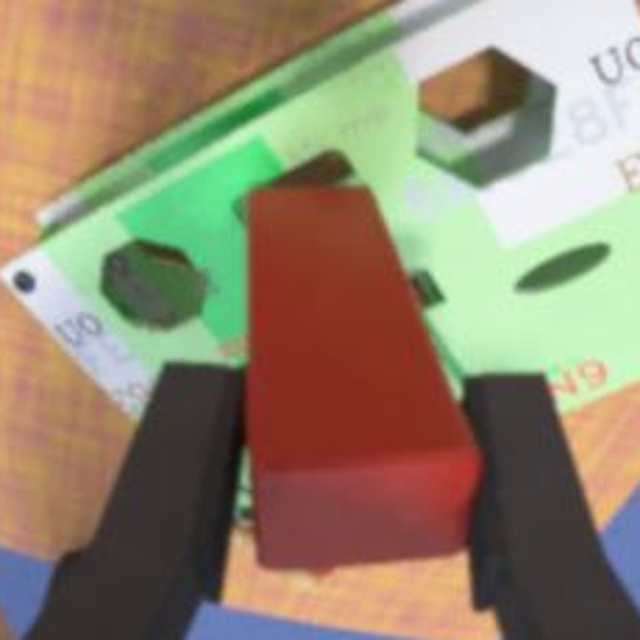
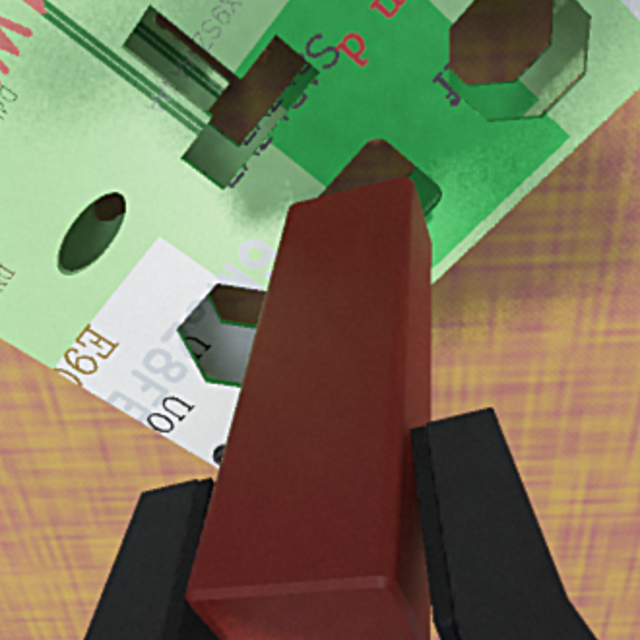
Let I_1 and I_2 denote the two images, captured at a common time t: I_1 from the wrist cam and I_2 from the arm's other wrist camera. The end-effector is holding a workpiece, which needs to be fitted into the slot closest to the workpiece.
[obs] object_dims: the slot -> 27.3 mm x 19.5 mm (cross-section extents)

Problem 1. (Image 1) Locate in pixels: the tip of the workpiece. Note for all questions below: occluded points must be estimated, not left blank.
(310,226)

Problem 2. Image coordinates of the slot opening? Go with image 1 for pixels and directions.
(305,210)

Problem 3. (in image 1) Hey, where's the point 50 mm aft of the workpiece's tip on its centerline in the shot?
(336,364)

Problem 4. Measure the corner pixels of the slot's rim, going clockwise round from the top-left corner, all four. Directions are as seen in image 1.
(225,202), (338,143), (386,217), (276,270)

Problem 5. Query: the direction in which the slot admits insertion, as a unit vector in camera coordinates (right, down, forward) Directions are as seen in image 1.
[0.01, -0.52, 0.86]

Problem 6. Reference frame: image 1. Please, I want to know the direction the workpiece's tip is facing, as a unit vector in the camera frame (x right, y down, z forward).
[-0.13, -0.40, 0.91]

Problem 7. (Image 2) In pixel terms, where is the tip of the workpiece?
(360,225)

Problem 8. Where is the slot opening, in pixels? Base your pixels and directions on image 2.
(366,212)

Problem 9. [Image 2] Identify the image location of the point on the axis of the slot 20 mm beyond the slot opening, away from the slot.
(370,256)

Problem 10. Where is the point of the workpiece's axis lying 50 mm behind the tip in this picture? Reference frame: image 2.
(335,418)

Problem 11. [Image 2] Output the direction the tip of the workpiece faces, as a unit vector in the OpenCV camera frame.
[0.11, -0.66, 0.75]

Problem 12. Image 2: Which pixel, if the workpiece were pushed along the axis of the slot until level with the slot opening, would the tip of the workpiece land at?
(360,212)

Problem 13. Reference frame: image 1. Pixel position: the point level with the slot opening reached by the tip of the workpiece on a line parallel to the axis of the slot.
(312,211)

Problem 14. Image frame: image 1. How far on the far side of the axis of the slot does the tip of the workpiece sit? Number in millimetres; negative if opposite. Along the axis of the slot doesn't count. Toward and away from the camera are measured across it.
0.1

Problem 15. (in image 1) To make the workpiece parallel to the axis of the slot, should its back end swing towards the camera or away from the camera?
Away

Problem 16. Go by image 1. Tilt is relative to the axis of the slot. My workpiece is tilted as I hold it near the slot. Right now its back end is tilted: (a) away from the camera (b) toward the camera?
b

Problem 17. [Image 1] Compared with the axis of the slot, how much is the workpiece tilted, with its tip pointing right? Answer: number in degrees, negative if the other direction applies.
-7

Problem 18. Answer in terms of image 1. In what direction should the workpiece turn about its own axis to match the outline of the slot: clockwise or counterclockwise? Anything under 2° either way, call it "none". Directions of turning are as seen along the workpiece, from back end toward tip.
Counterclockwise

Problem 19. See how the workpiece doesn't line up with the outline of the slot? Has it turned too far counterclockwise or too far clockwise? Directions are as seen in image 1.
clockwise
